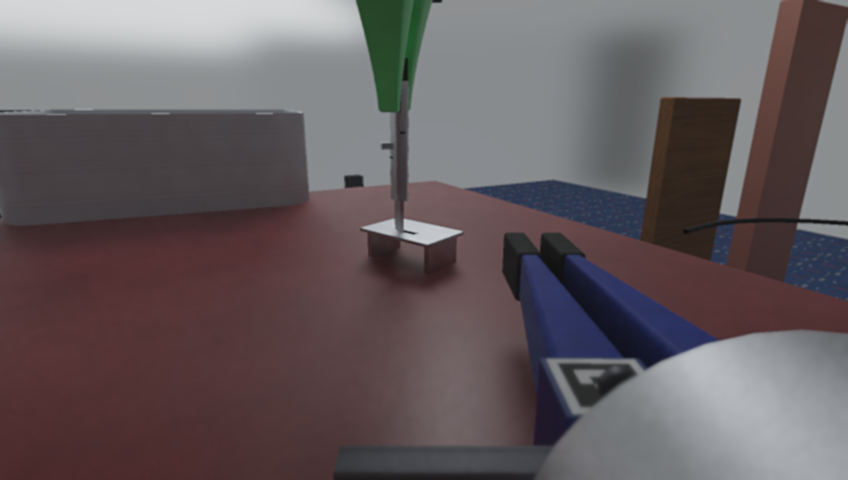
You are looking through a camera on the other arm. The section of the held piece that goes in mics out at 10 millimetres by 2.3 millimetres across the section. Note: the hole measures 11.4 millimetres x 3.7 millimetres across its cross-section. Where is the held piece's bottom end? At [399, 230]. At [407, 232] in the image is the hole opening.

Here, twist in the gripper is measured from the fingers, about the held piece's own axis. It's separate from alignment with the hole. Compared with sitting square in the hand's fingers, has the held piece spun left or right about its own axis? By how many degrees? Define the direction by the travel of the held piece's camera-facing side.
31 degrees right

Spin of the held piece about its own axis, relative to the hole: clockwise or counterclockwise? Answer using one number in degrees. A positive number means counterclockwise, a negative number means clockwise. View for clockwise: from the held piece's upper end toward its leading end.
-32

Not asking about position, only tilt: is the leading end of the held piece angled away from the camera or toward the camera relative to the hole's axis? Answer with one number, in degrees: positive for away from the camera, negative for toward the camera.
0

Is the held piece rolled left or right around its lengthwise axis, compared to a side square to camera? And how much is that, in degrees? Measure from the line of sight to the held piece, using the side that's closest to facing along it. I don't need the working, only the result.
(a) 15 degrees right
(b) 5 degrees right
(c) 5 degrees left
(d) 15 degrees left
a

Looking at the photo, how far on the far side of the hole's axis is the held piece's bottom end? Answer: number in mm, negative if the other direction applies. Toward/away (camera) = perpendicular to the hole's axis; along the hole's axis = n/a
-2.4
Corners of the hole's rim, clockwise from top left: [397, 230], [402, 229], [418, 233], [413, 234]
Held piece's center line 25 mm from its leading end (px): [399, 183]
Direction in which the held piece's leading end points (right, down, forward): [-0.01, 0.96, 0.29]
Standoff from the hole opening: 1.3 mm
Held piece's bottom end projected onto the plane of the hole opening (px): [399, 233]
